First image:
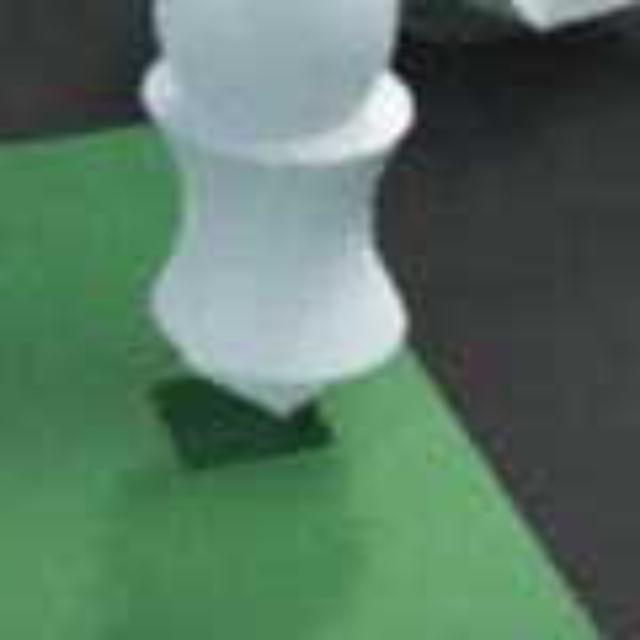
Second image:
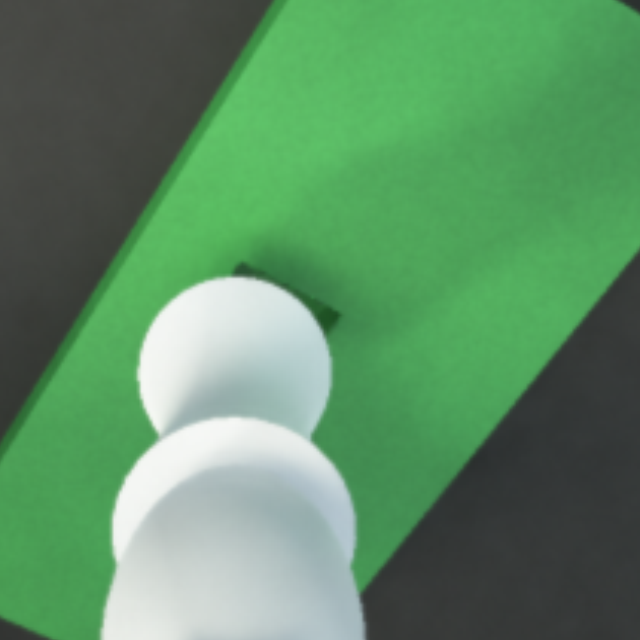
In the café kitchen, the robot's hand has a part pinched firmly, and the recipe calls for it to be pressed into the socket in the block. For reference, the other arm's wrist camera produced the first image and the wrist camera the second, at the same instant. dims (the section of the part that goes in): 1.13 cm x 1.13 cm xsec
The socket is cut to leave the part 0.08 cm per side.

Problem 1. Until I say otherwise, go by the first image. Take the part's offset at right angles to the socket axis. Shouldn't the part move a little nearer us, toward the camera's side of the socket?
Yes
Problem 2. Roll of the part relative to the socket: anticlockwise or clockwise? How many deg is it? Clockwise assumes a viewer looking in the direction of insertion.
Anticlockwise, 30 deg
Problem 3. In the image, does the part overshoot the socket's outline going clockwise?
No.
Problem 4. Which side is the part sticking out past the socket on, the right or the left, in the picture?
right
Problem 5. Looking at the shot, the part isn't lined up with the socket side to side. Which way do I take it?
Left
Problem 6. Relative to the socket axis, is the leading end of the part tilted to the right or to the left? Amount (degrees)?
0 deg
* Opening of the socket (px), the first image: x=239, y=413
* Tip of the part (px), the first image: x=277, y=362
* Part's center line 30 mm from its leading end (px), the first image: x=276, y=43
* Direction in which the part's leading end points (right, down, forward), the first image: [-0.01, 0.83, 0.56]
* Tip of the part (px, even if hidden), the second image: x=235, y=344
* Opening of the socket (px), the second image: x=261, y=333
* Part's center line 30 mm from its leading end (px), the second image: x=233, y=588
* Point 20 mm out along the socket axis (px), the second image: x=265, y=464
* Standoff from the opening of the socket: 4.7 mm
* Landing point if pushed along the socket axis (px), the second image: x=235, y=318
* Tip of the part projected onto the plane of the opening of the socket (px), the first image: x=277, y=407
